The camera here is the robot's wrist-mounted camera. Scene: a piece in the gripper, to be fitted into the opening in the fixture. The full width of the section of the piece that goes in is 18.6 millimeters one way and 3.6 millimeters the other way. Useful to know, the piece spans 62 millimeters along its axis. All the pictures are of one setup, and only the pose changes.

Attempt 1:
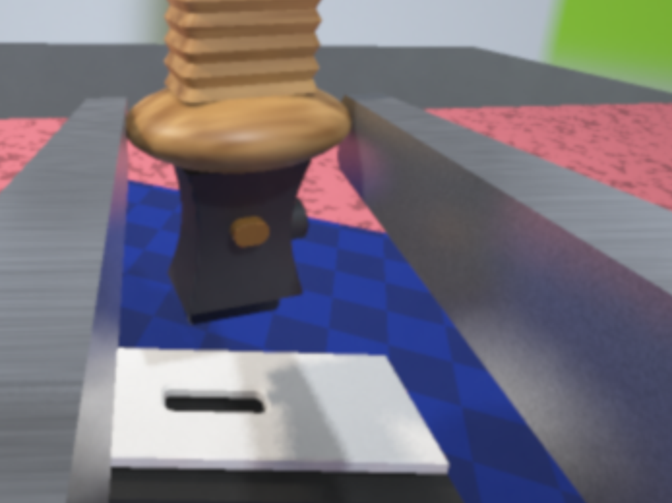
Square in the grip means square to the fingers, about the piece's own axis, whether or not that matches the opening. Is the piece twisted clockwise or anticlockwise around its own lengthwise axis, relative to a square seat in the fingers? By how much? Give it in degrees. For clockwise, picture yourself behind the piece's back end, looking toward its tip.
12.9° anticlockwise

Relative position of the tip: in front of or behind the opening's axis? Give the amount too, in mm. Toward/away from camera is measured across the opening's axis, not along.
1.2 mm in front

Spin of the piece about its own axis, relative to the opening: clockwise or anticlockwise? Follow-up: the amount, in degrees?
12.9° anticlockwise

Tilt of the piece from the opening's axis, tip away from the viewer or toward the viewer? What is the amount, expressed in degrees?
1.4° away

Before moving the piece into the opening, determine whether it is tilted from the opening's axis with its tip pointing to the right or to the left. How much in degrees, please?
3.3° right

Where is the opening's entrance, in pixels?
(215, 397)

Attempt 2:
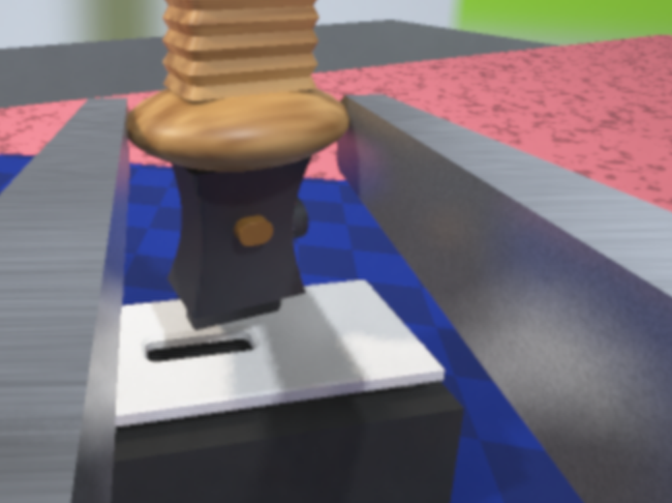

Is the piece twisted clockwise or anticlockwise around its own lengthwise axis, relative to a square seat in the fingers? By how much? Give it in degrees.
17.1° anticlockwise

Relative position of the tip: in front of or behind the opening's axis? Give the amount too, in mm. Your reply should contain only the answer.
2.1 mm behind

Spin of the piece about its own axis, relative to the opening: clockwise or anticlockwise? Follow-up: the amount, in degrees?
9.4° anticlockwise

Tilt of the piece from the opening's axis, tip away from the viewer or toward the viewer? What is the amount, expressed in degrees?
1.4° toward

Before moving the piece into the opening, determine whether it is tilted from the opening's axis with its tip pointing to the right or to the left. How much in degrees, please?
0.5° right

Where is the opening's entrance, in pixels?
(200, 342)

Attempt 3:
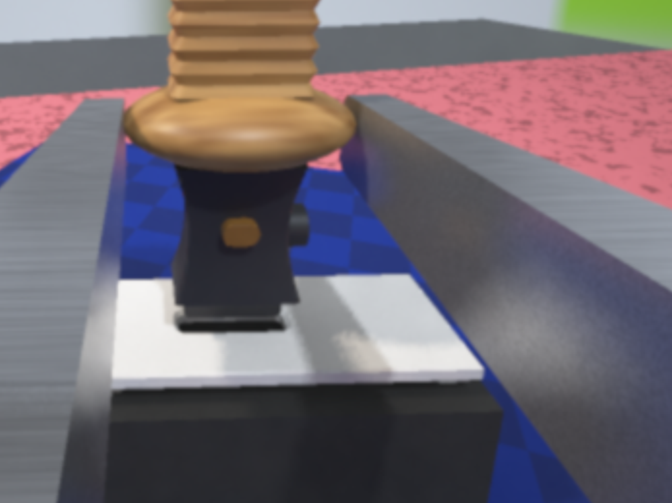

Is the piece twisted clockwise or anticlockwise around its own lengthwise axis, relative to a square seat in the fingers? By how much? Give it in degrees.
0.0°

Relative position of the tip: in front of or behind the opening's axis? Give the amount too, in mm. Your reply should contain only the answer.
0.0 mm

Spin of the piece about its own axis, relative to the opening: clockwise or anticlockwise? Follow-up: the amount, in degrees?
0.0°

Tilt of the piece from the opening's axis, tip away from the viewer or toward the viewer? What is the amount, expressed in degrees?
0.0°

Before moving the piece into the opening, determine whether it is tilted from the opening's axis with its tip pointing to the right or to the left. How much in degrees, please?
0.0°

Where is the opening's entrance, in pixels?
(231, 319)

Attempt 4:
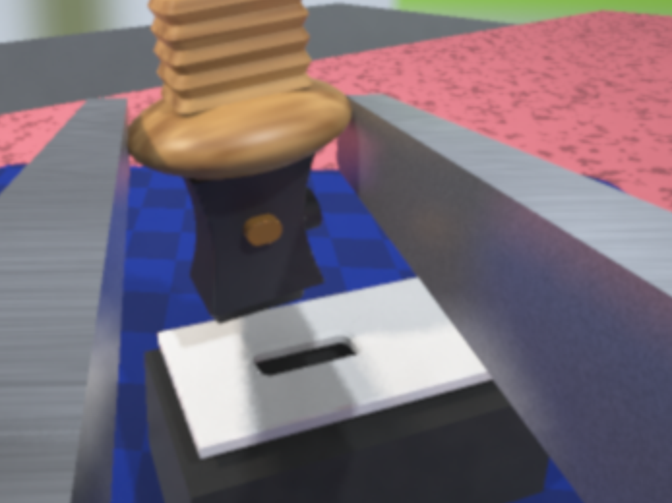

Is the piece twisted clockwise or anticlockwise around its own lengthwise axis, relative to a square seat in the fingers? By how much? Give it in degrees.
13.0° anticlockwise

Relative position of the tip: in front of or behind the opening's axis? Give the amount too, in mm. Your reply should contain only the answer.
0.7 mm behind

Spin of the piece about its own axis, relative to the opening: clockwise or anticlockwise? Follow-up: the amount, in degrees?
0.2° clockwise

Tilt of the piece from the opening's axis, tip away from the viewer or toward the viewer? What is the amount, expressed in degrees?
2.9° away

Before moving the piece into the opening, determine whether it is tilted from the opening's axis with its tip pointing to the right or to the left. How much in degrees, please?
5.4° right

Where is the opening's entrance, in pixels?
(306, 351)

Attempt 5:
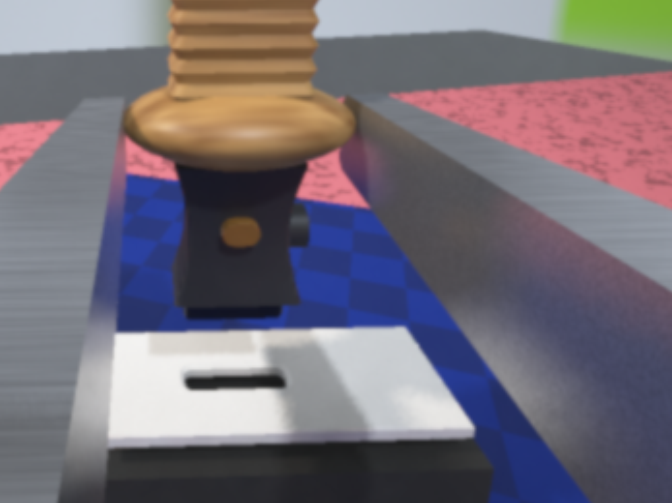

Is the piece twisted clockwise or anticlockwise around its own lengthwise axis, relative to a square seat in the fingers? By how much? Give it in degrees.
0.0°

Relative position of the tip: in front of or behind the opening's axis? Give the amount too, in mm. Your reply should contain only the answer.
3.1 mm in front

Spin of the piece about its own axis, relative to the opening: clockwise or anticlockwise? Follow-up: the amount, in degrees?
0.0°

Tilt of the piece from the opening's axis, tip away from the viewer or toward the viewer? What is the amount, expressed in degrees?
0.0°

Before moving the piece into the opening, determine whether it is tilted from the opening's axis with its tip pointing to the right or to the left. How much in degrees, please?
0.0°

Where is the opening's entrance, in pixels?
(235, 375)

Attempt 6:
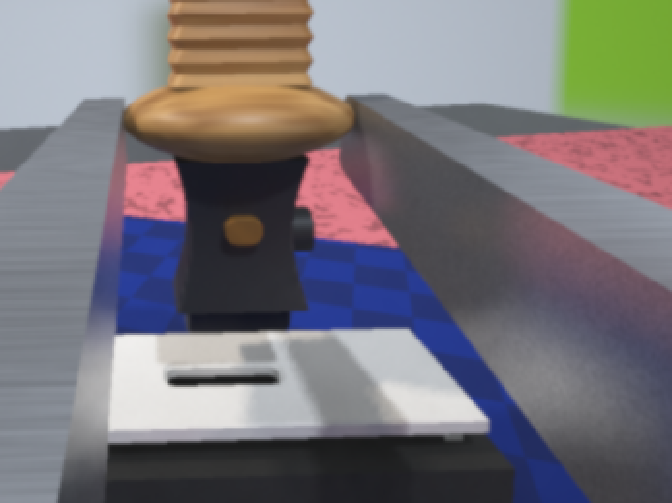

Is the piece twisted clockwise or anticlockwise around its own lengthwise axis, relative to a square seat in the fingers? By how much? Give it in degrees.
0.0°

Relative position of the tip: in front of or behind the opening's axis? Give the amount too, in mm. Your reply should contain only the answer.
0.5 mm in front

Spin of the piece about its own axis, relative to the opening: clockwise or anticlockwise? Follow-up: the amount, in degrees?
0.0°

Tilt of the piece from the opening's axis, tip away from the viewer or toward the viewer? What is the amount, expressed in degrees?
0.2° toward

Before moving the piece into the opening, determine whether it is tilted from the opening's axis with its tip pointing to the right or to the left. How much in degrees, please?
0.2° right

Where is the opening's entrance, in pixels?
(223, 372)

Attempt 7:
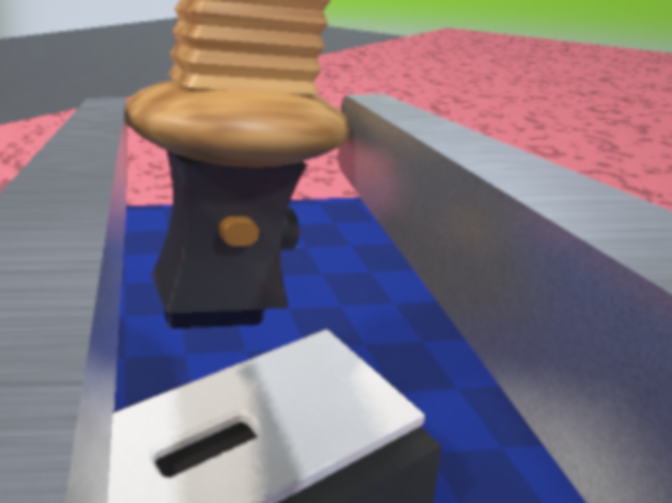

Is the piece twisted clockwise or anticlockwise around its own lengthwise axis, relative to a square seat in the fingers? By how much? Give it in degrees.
10.9° anticlockwise

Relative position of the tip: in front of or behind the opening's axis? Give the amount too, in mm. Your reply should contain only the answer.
5.4 mm behind

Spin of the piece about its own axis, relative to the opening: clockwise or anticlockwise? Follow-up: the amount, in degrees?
13.7° clockwise

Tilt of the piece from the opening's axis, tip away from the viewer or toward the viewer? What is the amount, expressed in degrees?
6.6° toward

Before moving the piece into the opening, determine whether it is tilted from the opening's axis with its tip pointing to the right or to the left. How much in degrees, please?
5.0° left

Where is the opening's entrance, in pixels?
(207, 441)

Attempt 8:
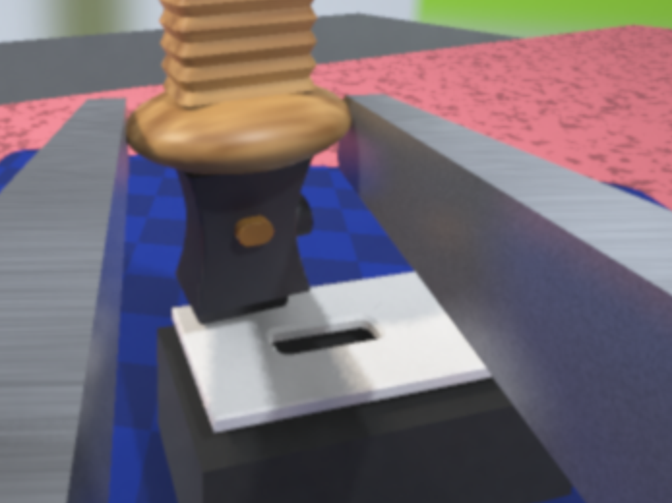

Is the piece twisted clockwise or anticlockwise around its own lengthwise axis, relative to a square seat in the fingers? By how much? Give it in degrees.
12.7° anticlockwise

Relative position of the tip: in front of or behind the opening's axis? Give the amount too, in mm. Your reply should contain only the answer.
0.2 mm behind

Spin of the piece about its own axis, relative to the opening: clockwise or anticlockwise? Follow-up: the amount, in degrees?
1.8° anticlockwise

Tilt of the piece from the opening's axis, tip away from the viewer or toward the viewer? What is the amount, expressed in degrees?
1.4° away

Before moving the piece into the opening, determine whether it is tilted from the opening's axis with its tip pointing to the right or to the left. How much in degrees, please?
2.4° right

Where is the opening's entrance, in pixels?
(325, 333)
